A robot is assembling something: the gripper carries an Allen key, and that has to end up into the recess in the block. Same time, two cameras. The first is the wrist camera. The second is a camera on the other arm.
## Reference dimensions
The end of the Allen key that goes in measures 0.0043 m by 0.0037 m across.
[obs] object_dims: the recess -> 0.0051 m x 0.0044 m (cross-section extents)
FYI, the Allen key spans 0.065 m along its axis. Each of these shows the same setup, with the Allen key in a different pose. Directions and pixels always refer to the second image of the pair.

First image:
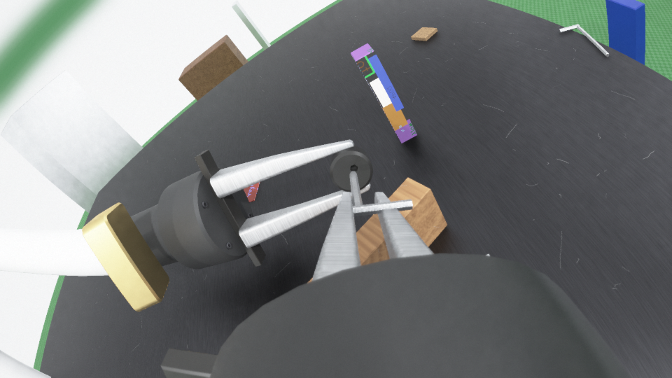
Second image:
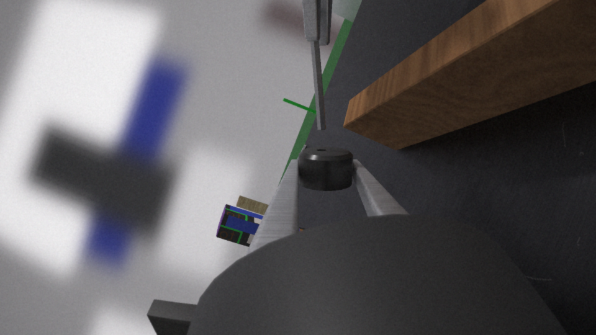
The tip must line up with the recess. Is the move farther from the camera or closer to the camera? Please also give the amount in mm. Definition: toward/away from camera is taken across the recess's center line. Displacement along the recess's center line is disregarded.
Farther, 1.1 mm

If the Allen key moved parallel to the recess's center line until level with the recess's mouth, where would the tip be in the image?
(321,150)

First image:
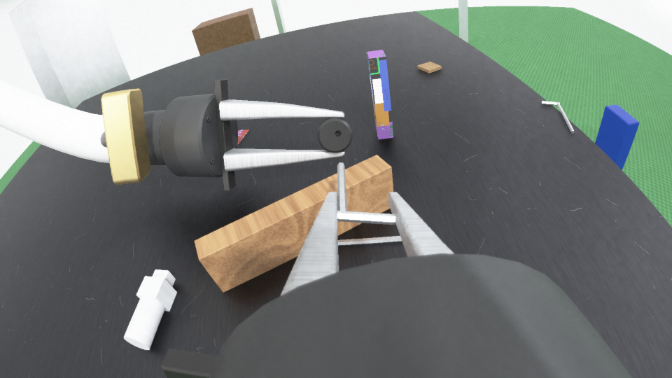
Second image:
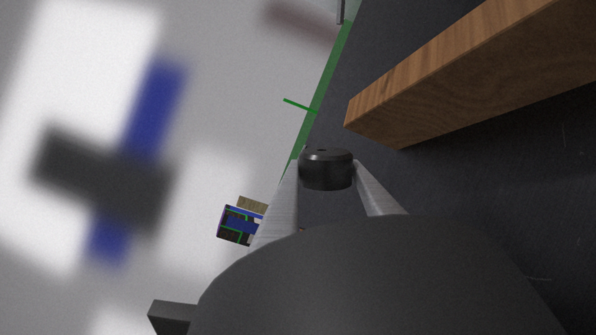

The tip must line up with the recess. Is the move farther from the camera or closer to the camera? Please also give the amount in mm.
Closer, 1.7 mm

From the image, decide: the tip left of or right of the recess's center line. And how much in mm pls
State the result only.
Right, 8.4 mm

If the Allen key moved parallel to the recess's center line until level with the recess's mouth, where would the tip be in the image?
(338,149)
